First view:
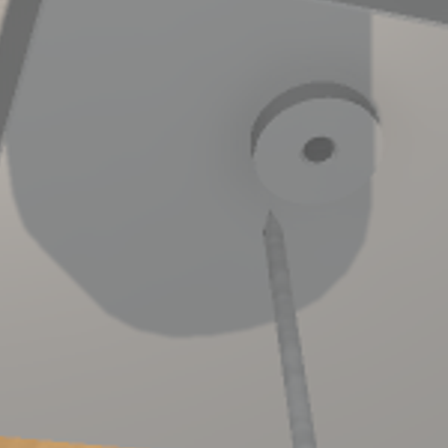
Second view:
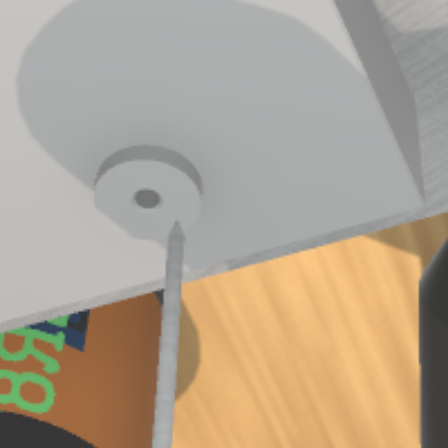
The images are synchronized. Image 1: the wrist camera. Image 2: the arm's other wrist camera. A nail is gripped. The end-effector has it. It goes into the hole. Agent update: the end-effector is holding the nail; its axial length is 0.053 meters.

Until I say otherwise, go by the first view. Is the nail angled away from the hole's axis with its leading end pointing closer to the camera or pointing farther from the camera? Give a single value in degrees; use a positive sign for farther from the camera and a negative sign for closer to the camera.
0
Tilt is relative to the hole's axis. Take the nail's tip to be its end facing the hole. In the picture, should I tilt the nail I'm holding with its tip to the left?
Yes
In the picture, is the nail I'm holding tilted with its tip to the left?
No
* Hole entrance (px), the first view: [319, 152]
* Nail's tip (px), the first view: [270, 212]
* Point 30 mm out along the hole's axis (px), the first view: [379, 364]
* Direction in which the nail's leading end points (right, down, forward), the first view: [-0.16, -0.49, 0.86]
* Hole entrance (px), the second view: [147, 201]
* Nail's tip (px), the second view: [177, 220]
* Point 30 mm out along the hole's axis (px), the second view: [123, 387]
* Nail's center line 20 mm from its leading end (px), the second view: [169, 343]
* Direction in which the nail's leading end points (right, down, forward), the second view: [0.06, -0.64, 0.77]
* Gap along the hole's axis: 8.1 mm
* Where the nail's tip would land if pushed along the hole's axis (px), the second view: [182, 175]
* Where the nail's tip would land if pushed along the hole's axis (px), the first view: [258, 161]
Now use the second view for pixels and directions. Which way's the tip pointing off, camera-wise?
Away from the camera.
